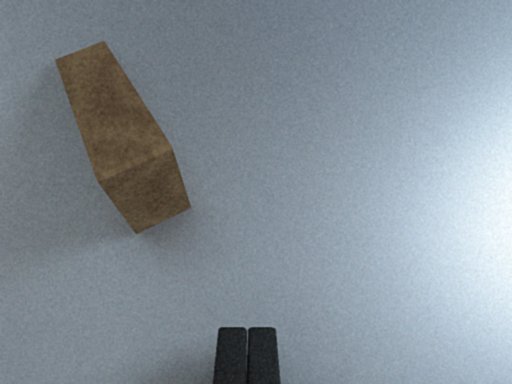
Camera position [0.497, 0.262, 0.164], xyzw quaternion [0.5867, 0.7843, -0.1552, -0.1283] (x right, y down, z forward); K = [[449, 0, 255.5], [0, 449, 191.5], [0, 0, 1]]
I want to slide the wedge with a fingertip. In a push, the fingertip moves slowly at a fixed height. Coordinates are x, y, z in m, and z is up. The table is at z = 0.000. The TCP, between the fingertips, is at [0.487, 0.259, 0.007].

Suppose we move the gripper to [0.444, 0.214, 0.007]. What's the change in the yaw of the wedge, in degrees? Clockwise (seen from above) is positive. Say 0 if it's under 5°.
0
